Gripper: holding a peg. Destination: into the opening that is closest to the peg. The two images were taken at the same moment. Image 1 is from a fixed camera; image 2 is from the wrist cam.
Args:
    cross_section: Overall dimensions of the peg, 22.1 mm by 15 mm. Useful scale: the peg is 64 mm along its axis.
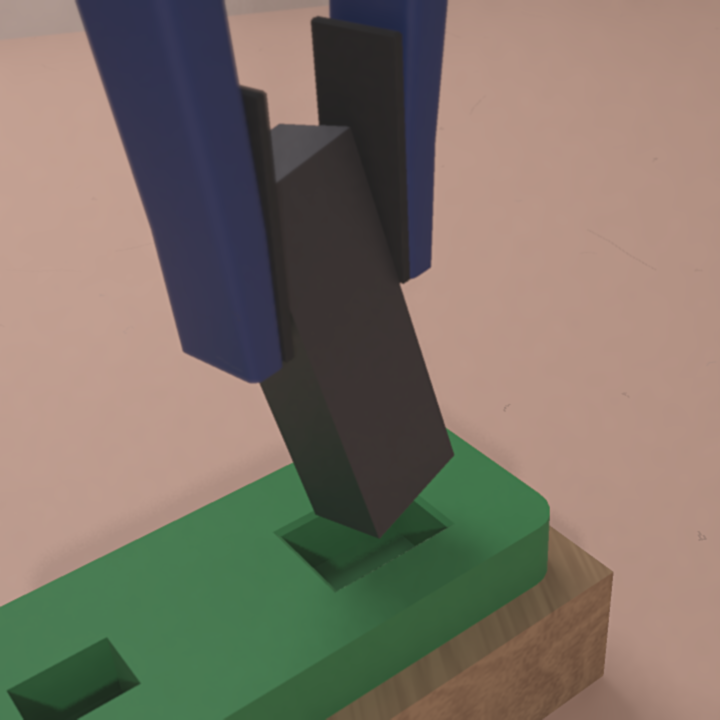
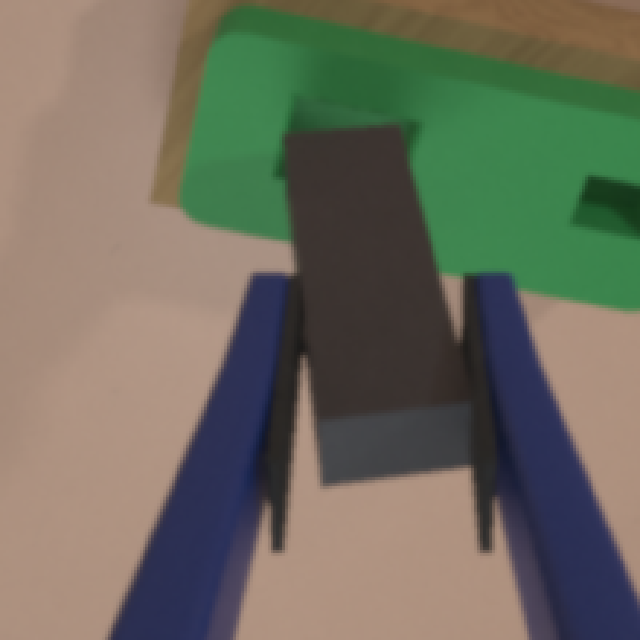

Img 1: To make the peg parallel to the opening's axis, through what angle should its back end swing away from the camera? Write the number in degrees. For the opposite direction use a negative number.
+0.1
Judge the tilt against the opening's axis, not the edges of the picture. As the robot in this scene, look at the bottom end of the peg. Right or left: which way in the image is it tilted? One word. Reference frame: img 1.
right
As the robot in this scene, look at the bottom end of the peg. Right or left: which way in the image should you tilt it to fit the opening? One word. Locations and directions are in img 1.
left
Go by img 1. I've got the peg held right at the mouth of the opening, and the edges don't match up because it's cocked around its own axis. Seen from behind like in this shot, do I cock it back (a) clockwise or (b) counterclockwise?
a
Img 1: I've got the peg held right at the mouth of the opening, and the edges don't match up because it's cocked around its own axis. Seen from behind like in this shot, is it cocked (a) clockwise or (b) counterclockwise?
b
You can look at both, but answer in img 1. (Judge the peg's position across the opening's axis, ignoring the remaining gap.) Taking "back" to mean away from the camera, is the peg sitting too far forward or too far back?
too far forward
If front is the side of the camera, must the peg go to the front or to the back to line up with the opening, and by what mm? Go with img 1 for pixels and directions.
To the back, 3.2 mm.
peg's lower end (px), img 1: [385, 484]
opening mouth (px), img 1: [363, 528]
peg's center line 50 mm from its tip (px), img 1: [295, 242]
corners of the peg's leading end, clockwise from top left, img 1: [390, 436], [454, 455], [379, 538], [315, 514]
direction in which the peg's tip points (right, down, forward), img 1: [0.29, 0.79, 0.54]
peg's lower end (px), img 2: [341, 158]
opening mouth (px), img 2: [347, 150]
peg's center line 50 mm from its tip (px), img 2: [381, 368]
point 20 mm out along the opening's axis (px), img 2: [343, 204]
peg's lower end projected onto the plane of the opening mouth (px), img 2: [343, 126]
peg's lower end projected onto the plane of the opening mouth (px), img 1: [388, 538]
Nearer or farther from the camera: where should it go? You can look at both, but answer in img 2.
farther
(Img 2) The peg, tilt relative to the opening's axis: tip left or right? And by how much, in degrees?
left, 9.5°
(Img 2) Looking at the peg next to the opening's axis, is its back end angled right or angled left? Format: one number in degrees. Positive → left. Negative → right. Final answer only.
-9.5
